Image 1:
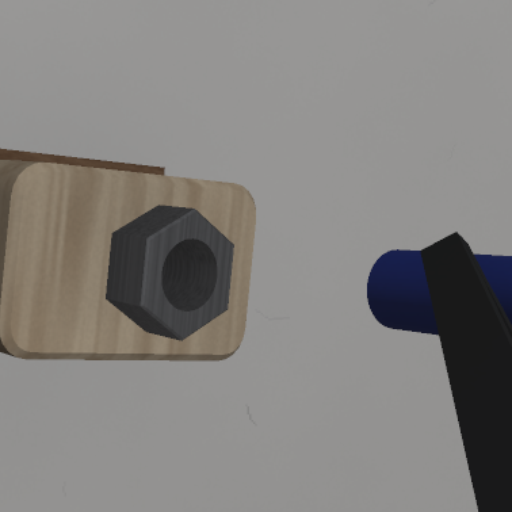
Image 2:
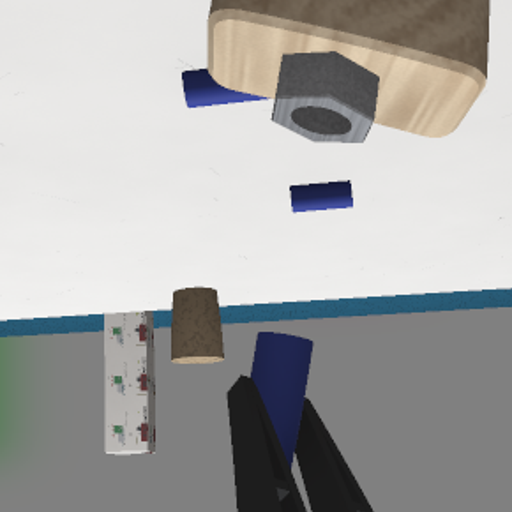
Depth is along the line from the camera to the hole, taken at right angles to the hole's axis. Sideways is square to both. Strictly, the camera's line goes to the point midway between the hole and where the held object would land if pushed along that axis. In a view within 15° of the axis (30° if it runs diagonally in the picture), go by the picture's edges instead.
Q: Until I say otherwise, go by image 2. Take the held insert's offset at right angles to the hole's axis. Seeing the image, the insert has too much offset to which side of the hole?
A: The right
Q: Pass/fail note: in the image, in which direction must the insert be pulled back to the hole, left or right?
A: Left
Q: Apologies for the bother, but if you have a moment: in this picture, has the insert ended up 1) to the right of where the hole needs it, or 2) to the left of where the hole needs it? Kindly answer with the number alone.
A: 1
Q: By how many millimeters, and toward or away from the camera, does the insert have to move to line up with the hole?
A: 3.2 mm toward the camera.
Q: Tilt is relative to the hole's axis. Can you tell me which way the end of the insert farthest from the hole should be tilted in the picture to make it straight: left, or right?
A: Left
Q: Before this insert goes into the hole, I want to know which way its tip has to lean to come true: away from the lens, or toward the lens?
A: Away from the lens
